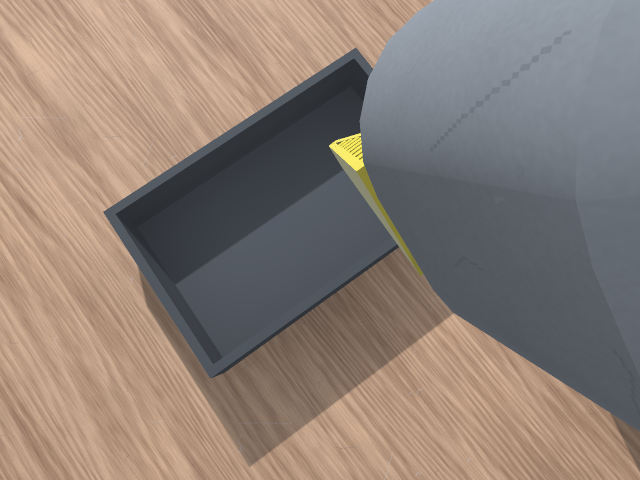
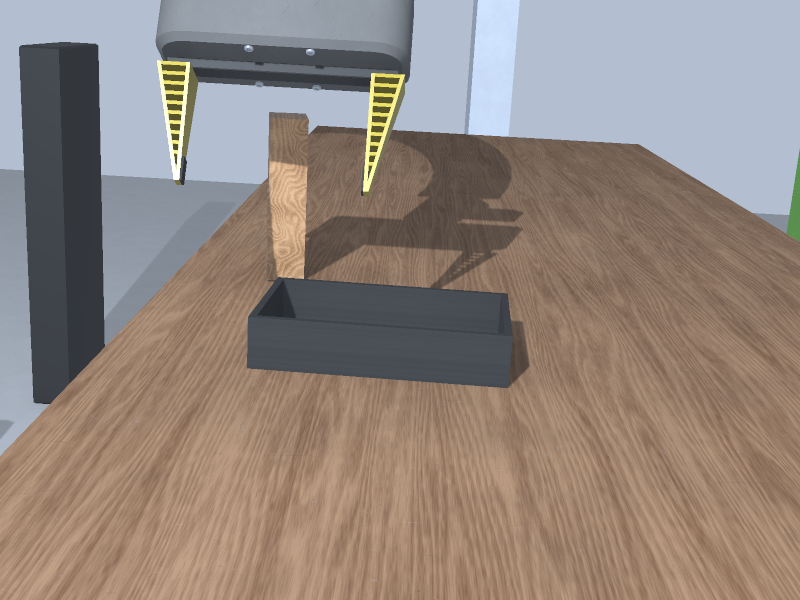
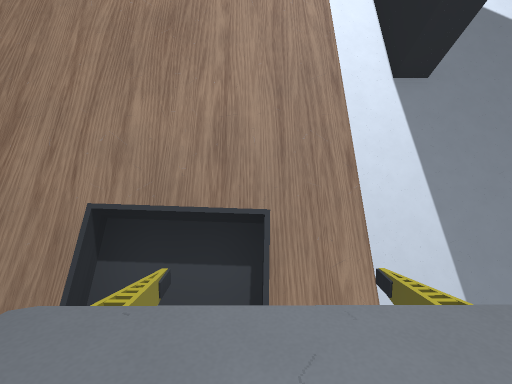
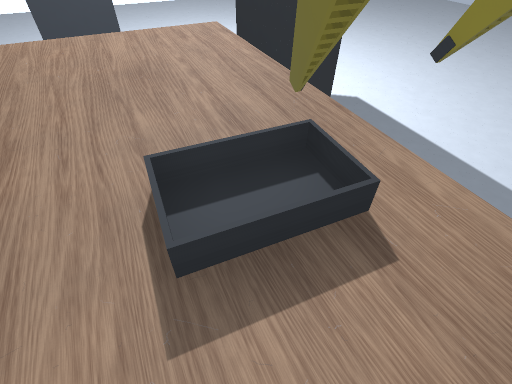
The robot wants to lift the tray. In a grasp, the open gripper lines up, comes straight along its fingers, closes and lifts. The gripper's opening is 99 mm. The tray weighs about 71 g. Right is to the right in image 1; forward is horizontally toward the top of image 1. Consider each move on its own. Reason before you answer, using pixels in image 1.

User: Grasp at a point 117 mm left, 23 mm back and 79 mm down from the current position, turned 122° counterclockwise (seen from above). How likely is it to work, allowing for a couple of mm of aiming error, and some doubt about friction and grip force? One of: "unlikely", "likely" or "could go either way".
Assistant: Open fingertips: [82, 163] and [270, 231]
Their height above the table: 8 mm
Way in: clear.
The fingers overlap it by 25 mm from their tips.
Width at the pads: 19 mm
Once gripped, the pads press on it head-on.
Weight: about 71 g
Center of mass: [290, 212]
The pads can hold that.
Answer: likely

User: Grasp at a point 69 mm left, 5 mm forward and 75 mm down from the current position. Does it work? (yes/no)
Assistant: Open fingertips: [191, 199] and [355, 82]
Their height above the table: 12 mm
Way in: a finger hits the tray at [381, 81].
Answer: no
